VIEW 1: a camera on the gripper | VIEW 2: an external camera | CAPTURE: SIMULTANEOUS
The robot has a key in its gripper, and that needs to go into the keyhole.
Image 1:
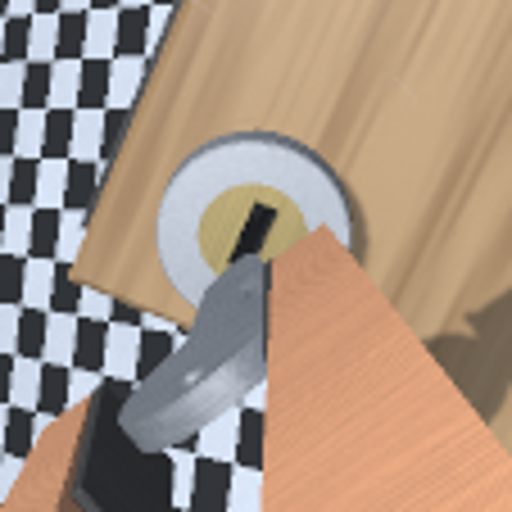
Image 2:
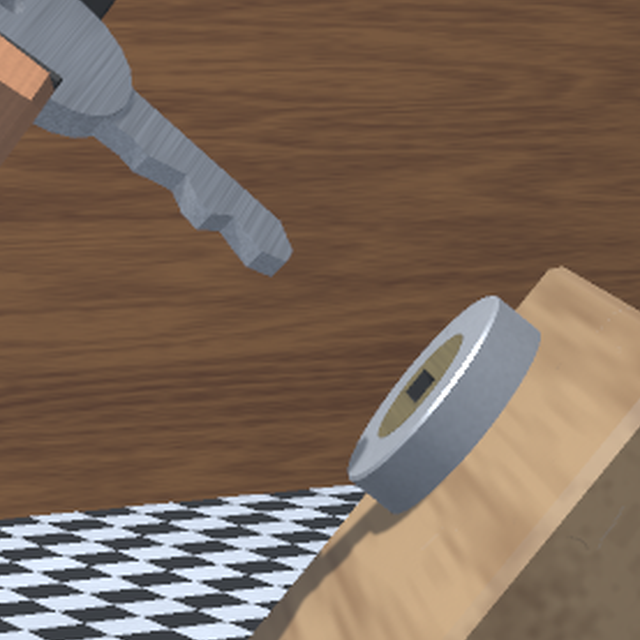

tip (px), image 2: (282, 264)
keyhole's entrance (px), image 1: (252, 236)
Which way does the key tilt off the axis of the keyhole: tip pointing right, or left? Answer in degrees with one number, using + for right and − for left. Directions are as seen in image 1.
+3
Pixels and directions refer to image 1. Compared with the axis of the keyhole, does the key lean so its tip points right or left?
right
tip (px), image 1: (244, 269)
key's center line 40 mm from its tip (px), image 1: (204, 388)
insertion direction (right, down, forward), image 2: [0.77, 0.61, 0.17]
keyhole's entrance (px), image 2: (420, 386)
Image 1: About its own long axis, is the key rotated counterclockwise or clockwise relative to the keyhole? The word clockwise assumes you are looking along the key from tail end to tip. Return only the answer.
clockwise
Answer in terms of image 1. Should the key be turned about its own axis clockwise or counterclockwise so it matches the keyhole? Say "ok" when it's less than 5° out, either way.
counterclockwise
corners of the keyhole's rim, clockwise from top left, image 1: (255, 200), (279, 210), (250, 272), (227, 262)
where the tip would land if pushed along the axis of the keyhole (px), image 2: (428, 381)
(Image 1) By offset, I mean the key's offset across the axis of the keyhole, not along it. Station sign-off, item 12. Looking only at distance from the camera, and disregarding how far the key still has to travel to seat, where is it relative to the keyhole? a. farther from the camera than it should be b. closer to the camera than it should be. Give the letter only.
b
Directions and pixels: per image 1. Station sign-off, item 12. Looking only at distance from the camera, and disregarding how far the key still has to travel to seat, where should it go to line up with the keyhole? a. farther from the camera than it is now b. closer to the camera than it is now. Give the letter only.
a
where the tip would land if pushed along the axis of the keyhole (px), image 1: (252, 219)
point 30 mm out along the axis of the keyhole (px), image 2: (212, 219)
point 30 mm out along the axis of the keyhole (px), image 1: (241, 312)
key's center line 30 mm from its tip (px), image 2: (78, 81)
